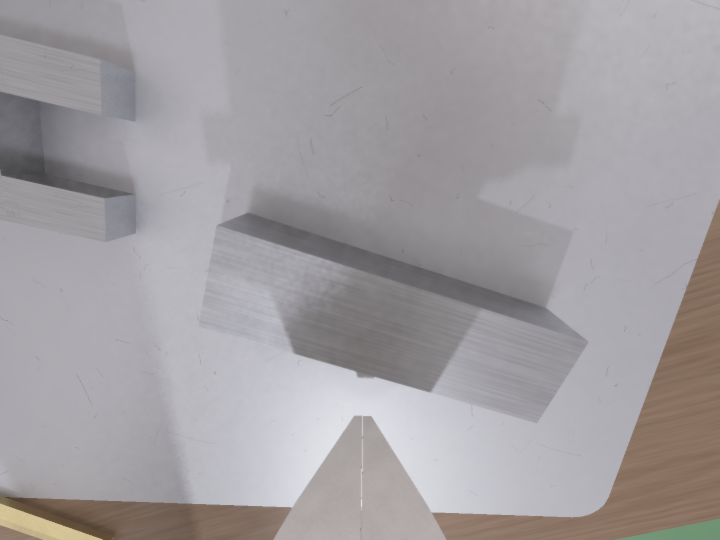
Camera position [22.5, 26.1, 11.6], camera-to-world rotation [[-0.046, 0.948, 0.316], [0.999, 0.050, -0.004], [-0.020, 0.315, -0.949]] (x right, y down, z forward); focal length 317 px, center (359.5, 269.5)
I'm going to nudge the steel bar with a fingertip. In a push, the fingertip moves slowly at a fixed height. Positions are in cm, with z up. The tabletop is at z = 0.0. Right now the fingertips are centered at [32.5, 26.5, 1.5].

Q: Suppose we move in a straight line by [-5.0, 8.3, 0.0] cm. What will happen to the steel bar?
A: It slides, and turns counterclockwise by about 25° (seen from above).

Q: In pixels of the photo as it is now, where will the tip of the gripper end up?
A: [605, 324]

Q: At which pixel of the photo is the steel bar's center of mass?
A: [389, 316]

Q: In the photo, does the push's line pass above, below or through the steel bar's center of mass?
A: Below it

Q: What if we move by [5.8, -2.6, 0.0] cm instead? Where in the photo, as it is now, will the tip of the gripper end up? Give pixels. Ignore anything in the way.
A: [299, 522]

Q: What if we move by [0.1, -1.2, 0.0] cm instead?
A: [331, 426]
